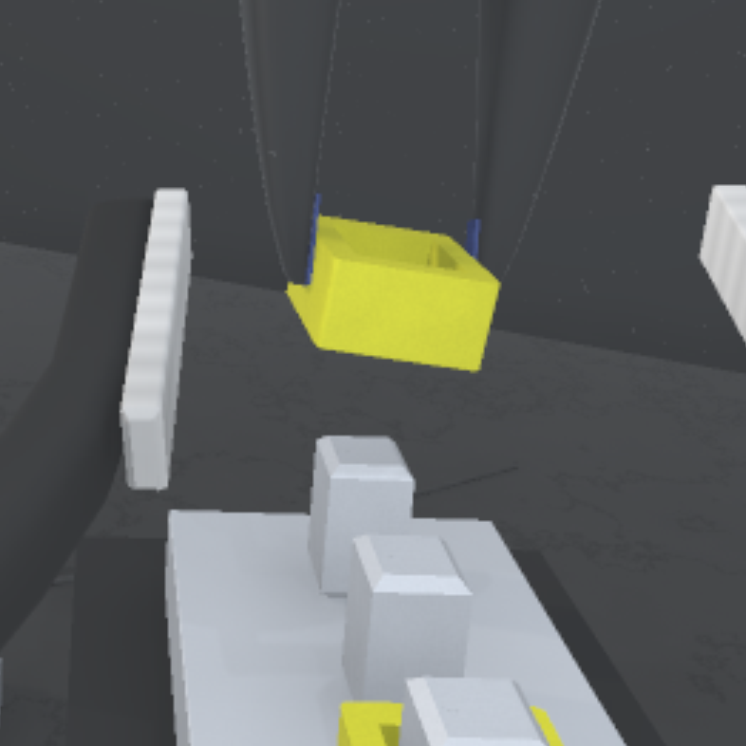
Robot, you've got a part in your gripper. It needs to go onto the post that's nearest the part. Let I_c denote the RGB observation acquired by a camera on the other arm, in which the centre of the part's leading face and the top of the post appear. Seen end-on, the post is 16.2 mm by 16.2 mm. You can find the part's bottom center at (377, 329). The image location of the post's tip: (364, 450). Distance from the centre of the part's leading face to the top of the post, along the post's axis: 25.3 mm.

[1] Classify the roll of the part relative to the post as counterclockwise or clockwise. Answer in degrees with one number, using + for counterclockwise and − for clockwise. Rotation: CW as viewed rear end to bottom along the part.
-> 2
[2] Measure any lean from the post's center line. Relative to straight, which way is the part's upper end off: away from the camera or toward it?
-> Its upper end is off away from the camera.
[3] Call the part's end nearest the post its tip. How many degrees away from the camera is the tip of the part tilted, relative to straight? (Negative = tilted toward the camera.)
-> -2°
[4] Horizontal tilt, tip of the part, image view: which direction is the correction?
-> Right
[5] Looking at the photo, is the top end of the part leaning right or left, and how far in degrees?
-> Right, 7°
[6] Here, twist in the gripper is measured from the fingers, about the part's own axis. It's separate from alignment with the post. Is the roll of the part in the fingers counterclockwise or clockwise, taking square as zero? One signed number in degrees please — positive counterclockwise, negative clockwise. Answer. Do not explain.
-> 0
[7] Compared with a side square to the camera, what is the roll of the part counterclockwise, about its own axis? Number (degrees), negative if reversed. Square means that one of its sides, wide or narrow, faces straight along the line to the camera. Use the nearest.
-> 19
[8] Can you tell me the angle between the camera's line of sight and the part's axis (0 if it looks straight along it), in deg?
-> 72 degrees
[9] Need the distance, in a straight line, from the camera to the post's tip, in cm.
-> 24.8 cm
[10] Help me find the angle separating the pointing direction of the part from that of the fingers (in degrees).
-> 24 degrees
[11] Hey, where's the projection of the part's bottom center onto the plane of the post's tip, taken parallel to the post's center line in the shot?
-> (366, 450)
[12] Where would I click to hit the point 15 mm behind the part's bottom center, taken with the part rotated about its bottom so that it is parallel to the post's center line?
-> (384, 255)
